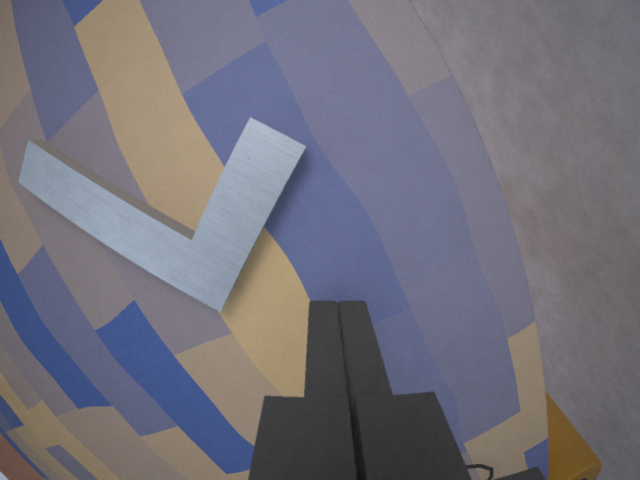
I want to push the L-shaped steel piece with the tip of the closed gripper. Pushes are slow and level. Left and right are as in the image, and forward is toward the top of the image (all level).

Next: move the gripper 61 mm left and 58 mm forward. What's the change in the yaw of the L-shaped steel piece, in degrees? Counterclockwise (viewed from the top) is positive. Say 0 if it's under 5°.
14
